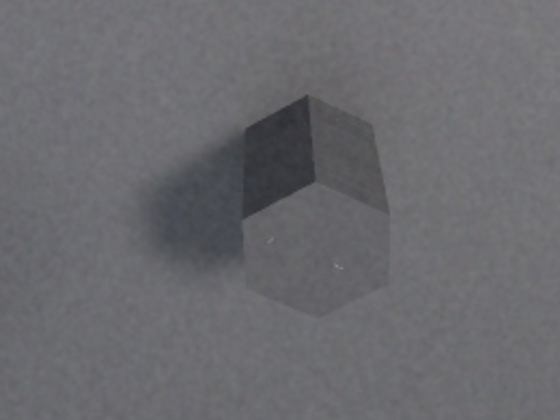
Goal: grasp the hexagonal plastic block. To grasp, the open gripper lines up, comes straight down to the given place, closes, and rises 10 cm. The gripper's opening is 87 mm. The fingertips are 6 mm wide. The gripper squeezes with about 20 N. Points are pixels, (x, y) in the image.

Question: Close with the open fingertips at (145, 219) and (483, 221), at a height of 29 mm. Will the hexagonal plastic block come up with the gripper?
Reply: Yes
